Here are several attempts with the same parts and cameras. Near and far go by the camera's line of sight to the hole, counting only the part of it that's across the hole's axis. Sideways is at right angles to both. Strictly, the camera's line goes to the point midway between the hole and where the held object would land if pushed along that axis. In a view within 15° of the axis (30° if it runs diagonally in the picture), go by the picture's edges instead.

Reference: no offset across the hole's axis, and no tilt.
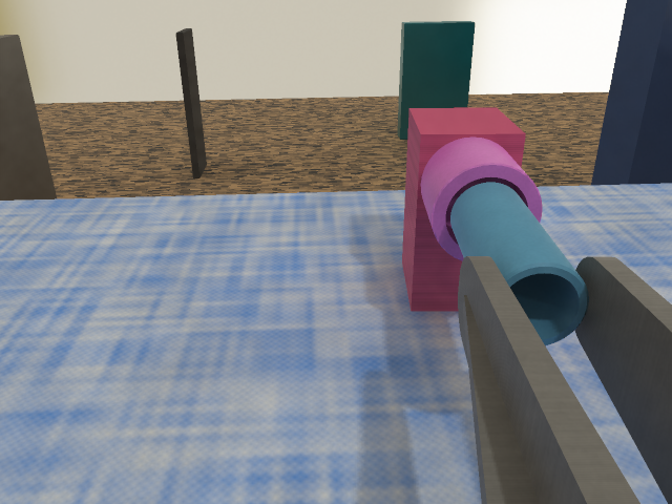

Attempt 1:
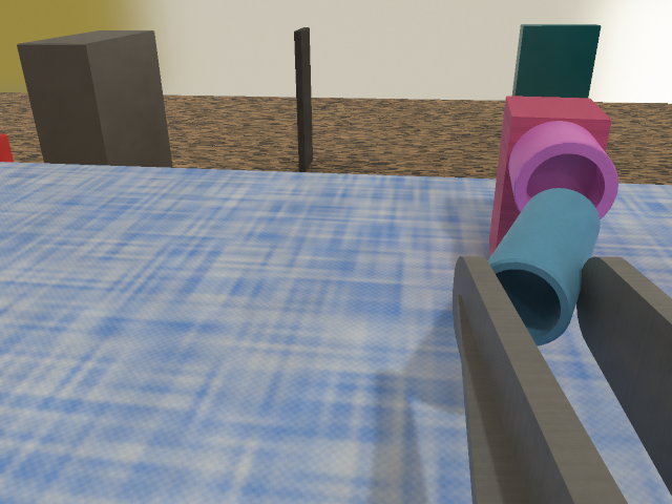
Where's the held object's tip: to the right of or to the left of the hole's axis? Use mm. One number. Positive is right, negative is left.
-4.7
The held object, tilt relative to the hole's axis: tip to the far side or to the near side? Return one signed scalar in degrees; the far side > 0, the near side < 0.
8.1

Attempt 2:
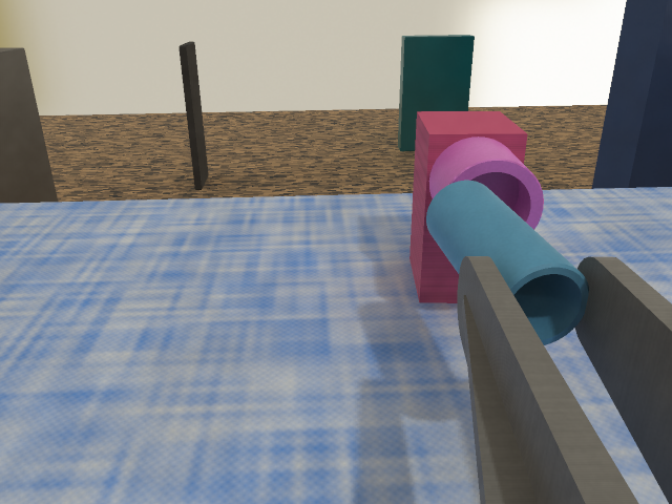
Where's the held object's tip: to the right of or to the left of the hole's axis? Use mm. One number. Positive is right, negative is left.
-7.9
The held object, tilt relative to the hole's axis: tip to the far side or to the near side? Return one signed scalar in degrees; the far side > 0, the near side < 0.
-7.4

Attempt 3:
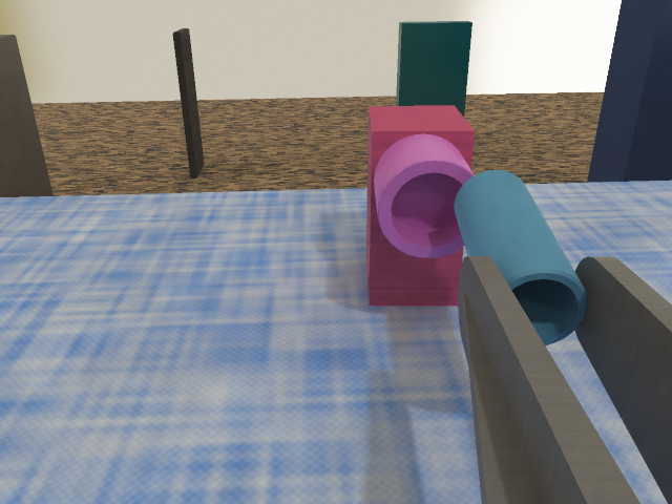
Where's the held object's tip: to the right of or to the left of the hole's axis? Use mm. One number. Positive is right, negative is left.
15.2
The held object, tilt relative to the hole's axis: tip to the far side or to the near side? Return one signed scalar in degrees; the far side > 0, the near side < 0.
-4.6

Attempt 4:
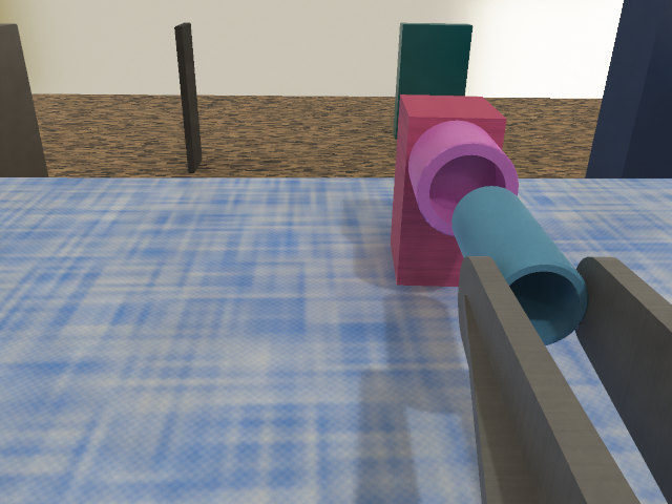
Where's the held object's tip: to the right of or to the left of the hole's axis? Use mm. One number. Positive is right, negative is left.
1.1
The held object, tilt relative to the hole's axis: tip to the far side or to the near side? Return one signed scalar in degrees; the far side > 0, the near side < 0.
1.9

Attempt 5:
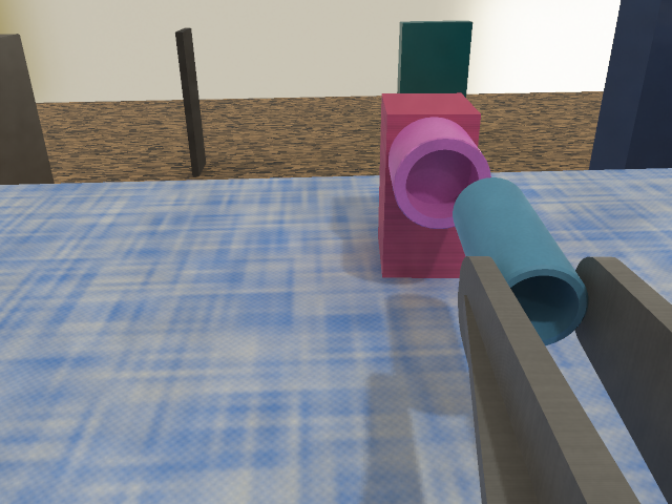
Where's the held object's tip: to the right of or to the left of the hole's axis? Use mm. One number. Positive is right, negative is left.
8.3
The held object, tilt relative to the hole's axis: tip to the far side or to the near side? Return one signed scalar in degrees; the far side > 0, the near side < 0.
-1.5

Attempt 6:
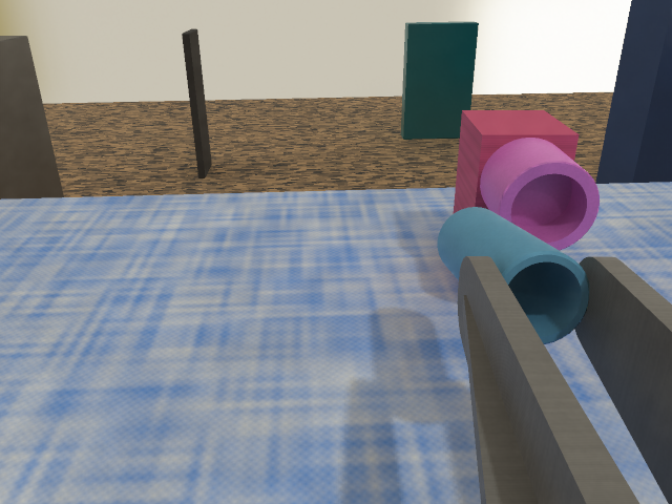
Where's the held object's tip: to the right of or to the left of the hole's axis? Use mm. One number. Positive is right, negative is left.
-25.4
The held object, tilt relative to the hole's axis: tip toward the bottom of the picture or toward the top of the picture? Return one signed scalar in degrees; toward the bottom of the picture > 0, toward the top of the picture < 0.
11.1

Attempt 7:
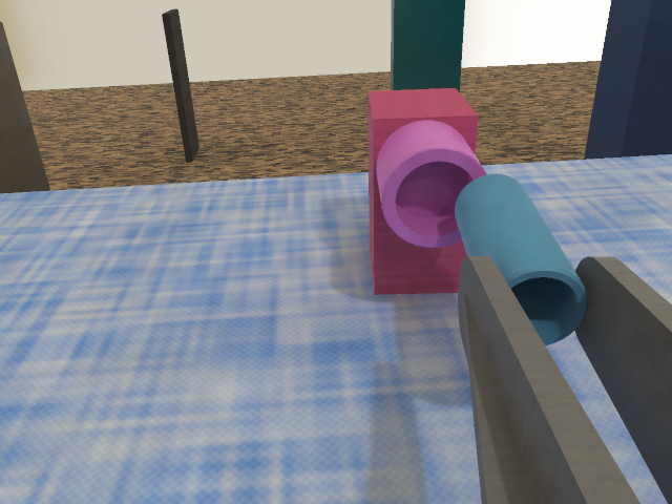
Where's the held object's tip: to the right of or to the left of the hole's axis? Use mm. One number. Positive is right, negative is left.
12.1
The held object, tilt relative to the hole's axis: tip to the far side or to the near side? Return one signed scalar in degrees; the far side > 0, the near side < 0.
-0.3
